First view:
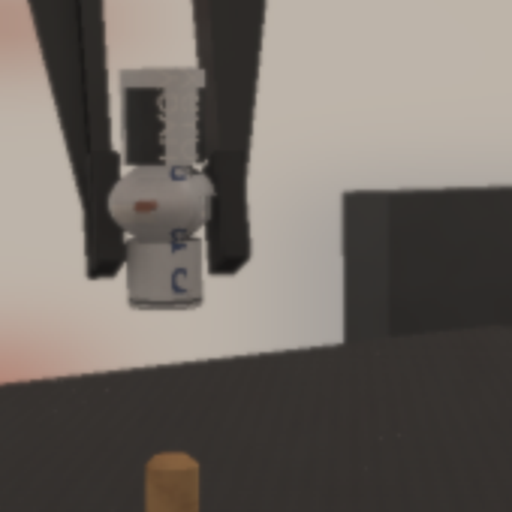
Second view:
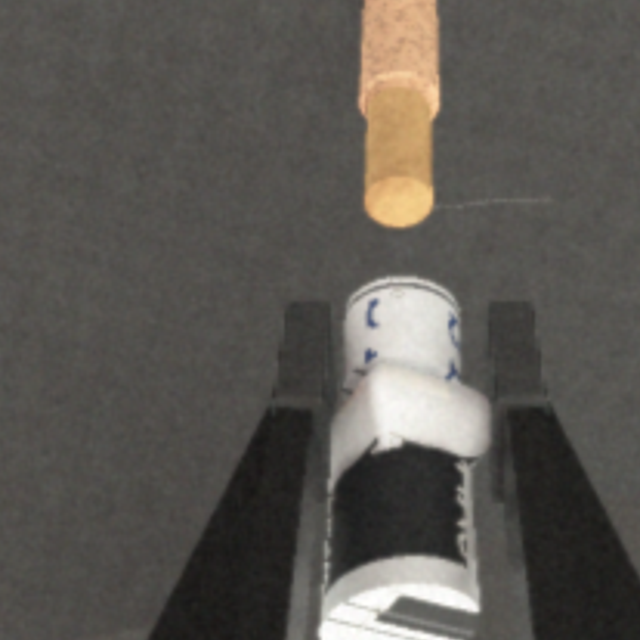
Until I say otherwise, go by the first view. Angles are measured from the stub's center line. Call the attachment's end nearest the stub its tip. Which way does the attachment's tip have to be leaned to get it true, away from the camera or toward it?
Toward

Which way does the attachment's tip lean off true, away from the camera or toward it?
Away

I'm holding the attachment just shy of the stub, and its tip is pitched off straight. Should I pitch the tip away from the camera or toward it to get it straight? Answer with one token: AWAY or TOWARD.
TOWARD

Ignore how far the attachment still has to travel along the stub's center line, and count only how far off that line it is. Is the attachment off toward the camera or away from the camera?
away from the camera

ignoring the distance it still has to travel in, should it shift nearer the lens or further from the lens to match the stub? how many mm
nearer the lens, 7.2 mm

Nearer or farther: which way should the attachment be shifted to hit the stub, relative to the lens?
Nearer

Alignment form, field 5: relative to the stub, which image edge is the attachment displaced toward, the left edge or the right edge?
Left edge
